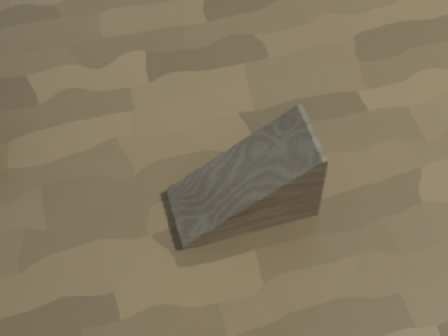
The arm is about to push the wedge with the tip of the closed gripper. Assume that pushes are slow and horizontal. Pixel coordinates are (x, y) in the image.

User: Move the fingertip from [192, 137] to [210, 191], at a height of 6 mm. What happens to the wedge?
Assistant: It slides, and turns counterclockwise by about 30° (seen from above).
